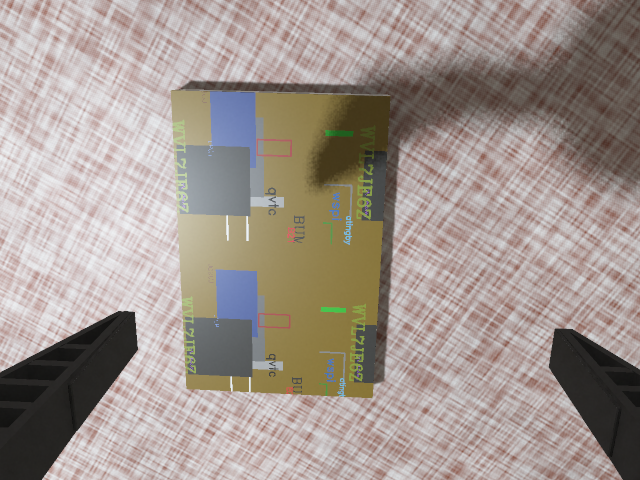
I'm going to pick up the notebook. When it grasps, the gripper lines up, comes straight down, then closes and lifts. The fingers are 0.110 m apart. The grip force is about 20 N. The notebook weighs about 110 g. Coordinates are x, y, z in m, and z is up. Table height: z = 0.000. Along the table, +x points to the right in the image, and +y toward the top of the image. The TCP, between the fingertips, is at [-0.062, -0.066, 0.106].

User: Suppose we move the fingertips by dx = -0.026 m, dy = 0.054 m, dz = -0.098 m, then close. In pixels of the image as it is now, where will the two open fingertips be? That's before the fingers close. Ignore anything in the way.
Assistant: [147, 102] and [417, 108]

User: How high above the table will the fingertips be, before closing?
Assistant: 0.008 m

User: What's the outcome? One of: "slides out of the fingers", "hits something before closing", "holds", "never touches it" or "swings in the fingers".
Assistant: holds

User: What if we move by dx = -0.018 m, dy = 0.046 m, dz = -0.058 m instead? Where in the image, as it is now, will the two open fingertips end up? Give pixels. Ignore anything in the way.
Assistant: [134, 134] and [456, 143]

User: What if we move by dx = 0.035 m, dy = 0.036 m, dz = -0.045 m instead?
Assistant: [282, 168] and [630, 178]
